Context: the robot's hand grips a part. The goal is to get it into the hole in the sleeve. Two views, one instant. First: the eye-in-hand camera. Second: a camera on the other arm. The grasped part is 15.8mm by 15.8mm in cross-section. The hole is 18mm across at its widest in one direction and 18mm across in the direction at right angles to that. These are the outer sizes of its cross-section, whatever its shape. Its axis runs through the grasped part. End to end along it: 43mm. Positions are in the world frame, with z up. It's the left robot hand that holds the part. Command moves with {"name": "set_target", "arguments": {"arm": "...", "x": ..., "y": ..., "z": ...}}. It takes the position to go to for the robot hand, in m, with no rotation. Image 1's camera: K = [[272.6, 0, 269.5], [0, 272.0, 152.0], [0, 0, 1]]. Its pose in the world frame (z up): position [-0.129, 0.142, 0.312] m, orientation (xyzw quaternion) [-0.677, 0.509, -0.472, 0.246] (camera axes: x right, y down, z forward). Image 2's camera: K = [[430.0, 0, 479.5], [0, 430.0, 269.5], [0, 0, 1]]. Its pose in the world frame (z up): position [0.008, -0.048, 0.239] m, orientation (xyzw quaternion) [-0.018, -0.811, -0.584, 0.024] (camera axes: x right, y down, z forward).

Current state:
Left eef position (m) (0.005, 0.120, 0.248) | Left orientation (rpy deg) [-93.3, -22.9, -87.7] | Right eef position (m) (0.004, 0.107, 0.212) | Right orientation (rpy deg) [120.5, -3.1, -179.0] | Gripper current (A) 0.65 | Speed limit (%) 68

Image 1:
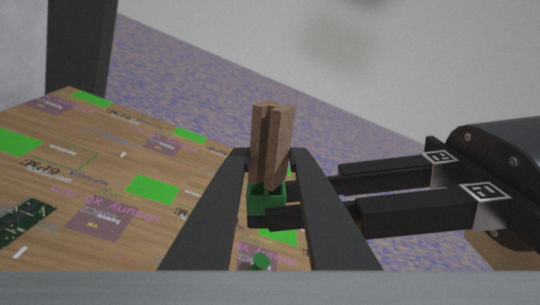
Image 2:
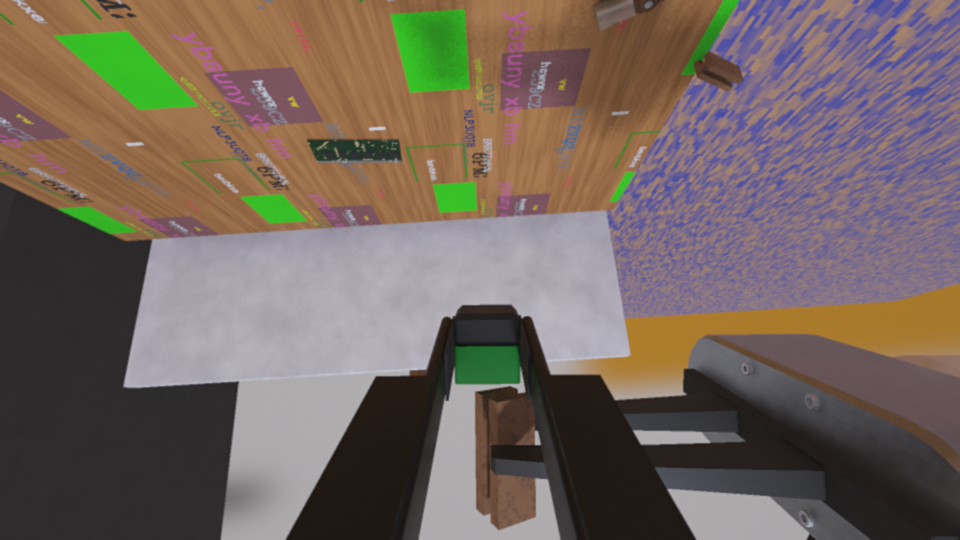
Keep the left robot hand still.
{"name": "set_target", "arguments": {"arm": "left", "x": 0.005, "y": 0.120, "z": 0.248}}
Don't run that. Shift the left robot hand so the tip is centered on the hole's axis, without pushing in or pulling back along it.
{"name": "set_target", "arguments": {"arm": "left", "x": 0.011, "y": 0.121, "z": 0.247}}
